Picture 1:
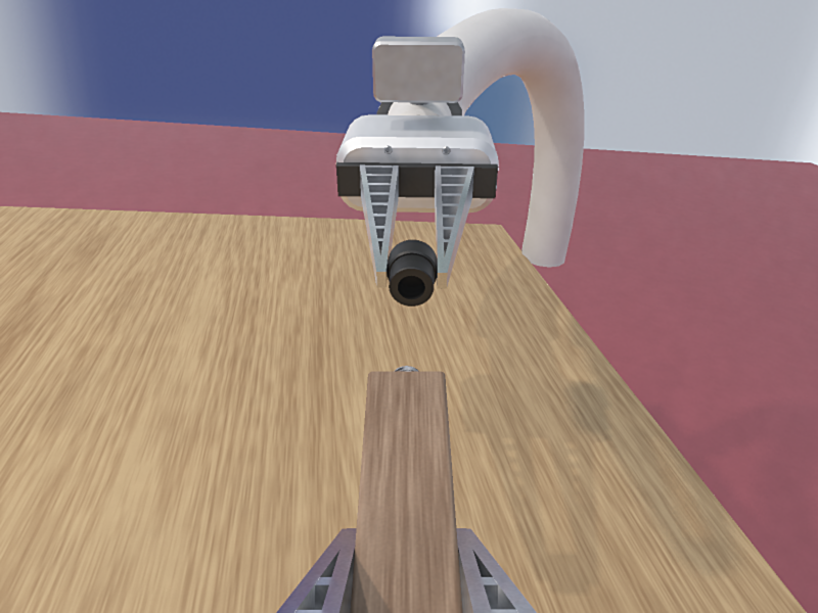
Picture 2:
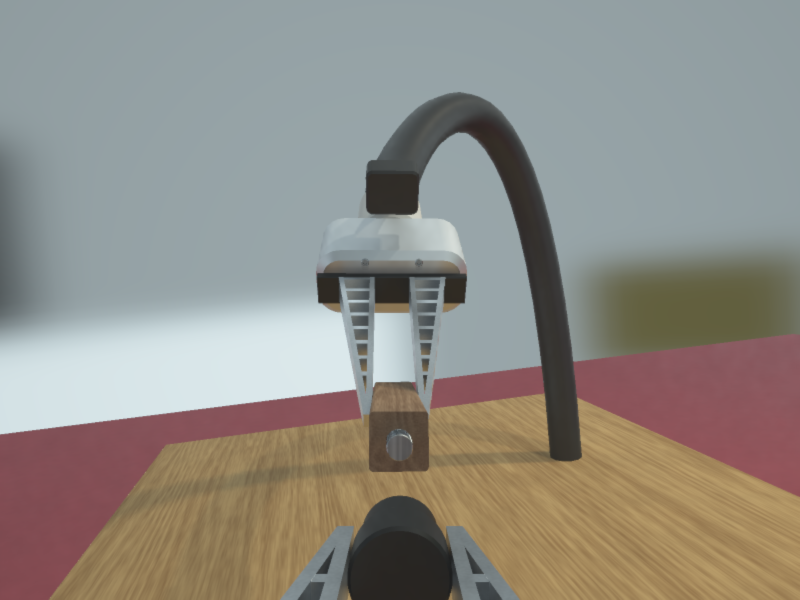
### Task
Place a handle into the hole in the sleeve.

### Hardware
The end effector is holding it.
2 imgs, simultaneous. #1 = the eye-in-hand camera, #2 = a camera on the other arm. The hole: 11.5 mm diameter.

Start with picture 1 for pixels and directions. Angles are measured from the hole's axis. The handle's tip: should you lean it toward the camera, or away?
away

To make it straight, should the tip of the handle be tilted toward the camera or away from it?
The tip should be tilted 2° away from the camera.

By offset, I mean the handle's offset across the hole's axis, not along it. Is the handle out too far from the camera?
No
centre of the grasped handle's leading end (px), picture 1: (406, 377)
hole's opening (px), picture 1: (411, 287)
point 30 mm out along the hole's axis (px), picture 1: (409, 328)
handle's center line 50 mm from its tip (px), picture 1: (406, 510)
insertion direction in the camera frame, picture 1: [0.03, -0.53, 0.85]
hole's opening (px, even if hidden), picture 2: (399, 533)
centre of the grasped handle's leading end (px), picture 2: (399, 447)
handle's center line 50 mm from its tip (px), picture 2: (396, 422)
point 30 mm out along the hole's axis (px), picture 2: (399, 492)
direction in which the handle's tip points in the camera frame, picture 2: [0.03, -0.03, -1.00]
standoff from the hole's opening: 64.2 mm
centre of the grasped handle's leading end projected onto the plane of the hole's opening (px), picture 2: (399, 514)
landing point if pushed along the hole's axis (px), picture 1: (411, 278)
